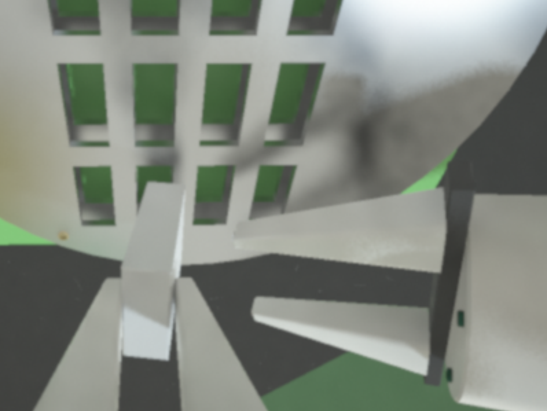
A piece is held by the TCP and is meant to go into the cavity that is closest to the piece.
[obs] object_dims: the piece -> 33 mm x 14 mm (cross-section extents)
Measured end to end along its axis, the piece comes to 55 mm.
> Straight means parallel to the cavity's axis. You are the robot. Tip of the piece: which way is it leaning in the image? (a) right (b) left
a

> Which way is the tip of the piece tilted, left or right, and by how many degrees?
Right, 7 degrees

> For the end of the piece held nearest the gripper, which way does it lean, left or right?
left

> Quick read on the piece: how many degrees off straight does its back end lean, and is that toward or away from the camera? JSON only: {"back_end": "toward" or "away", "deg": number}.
{"back_end": "toward", "deg": 17}

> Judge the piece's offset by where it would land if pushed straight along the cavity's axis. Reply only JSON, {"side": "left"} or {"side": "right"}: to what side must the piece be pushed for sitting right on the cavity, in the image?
{"side": "left"}

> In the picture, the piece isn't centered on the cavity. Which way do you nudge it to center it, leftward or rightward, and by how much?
Leftward, 4.1 mm

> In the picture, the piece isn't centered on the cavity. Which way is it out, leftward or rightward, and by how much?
Rightward, 4.1 mm
